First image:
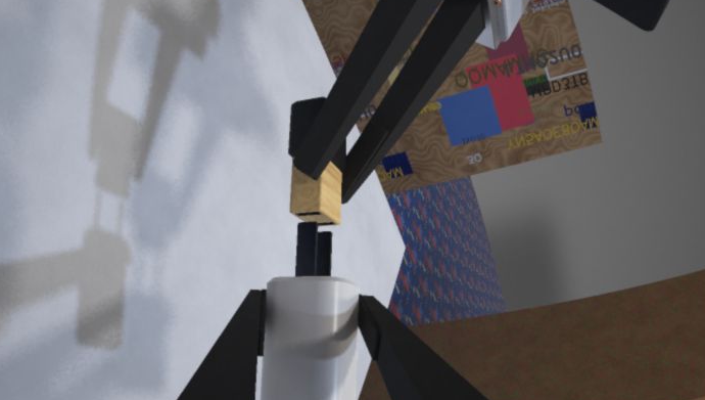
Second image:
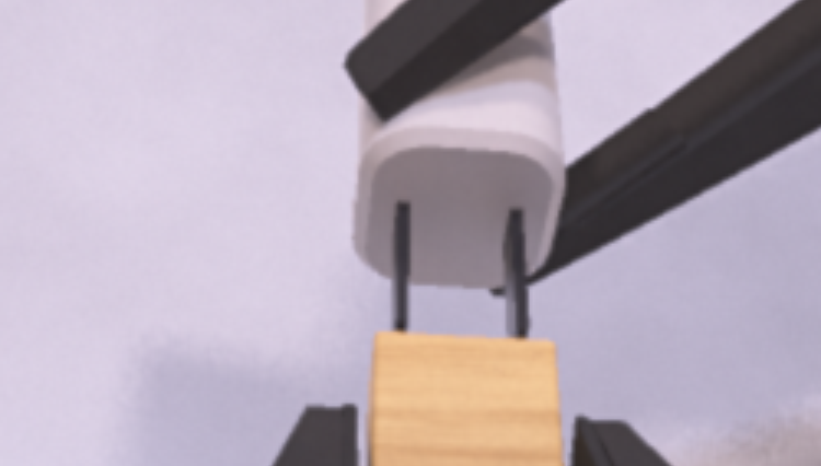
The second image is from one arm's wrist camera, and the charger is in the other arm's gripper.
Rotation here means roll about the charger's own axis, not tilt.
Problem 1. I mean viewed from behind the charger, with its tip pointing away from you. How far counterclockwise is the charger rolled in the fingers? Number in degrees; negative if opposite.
29
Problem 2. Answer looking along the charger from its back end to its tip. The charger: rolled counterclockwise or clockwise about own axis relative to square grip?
Counterclockwise
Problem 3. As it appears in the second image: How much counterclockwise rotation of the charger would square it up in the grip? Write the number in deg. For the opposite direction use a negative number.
29
